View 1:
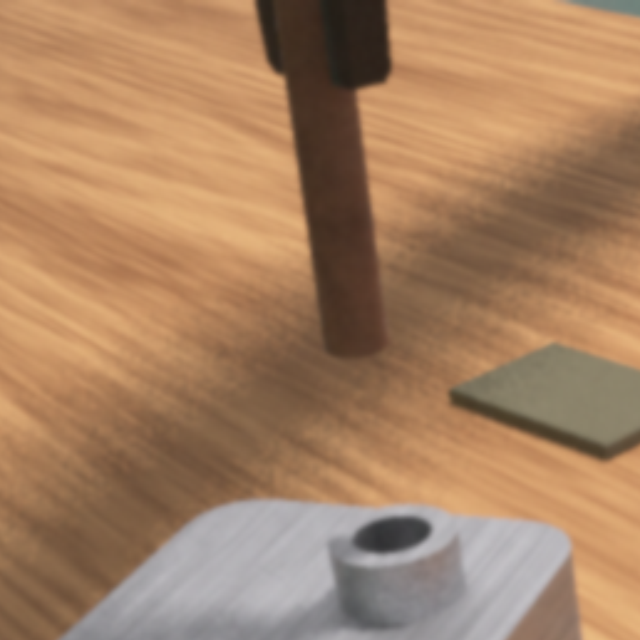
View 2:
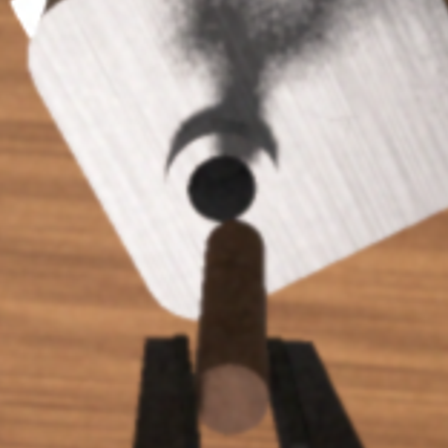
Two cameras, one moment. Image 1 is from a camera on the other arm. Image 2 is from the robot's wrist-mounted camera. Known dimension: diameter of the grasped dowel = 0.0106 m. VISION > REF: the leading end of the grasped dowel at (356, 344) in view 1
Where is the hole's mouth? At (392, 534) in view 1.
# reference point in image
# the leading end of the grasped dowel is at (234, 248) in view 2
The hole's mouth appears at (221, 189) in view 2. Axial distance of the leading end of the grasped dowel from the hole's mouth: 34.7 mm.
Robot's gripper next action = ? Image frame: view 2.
Swing the grasped dowel's tail end 4° to the right, pivoting on its tip. Then guide it straight in.

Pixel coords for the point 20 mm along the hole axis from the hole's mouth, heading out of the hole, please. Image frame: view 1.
(373, 428)

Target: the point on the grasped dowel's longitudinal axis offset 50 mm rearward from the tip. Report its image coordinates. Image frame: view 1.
(314, 37)

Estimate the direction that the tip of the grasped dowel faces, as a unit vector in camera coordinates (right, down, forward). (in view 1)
[0.06, 0.84, 0.53]

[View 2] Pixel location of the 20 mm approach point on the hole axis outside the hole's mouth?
(226, 221)

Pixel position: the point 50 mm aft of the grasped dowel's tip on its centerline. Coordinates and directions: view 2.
(231, 365)

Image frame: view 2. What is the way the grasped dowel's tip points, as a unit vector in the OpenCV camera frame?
[0.12, -0.41, 0.90]

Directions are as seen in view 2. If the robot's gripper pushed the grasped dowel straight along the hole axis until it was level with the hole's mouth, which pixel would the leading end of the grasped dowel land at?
(225, 189)

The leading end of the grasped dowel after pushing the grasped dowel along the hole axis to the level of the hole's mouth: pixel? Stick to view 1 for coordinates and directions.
(390, 532)

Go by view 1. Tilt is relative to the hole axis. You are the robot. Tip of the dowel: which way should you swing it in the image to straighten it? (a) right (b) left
a

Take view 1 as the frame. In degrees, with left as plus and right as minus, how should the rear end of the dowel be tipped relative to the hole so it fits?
+2°
